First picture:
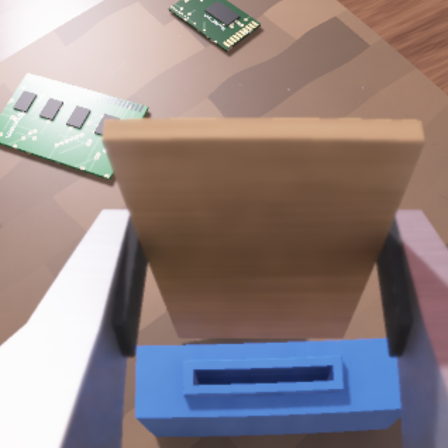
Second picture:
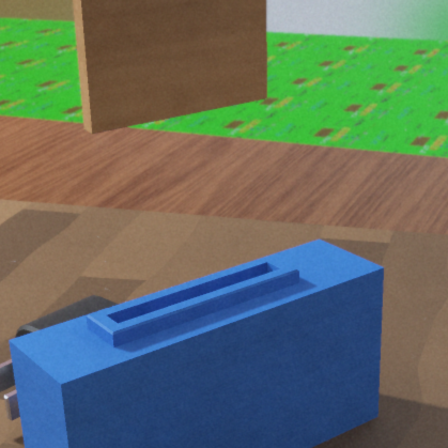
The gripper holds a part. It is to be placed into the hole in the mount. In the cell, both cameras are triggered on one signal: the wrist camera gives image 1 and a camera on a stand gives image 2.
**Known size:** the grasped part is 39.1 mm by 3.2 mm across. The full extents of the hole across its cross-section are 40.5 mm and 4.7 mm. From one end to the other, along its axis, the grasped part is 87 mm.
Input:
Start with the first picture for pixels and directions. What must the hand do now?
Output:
Move the part 1 mm to the right and 2 mm toward the bottom of the picture. Then push it straight in.
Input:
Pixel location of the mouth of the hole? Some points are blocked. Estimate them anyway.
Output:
[263, 375]
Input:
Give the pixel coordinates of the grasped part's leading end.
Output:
[260, 332]
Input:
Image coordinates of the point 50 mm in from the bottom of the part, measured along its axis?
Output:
[262, 249]
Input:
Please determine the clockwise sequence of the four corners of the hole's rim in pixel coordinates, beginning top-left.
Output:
[193, 369], [333, 365], [334, 380], [193, 385]
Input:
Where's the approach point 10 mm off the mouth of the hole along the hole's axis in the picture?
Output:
[263, 367]
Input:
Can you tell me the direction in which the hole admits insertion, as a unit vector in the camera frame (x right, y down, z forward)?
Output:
[0.00, 0.42, 0.91]
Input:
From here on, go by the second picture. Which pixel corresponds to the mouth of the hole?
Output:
[196, 291]
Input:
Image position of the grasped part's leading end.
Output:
[179, 114]
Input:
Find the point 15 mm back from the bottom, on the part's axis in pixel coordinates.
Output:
[176, 34]
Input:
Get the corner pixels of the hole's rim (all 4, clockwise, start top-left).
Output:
[105, 315], [267, 262], [280, 268], [117, 323]
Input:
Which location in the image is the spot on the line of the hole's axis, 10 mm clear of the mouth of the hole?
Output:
[194, 246]
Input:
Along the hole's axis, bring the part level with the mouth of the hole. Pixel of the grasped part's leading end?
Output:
[189, 289]
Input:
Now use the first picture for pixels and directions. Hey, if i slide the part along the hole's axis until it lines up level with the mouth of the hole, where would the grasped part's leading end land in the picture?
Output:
[261, 369]
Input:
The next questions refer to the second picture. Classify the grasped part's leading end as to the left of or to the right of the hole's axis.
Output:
Left
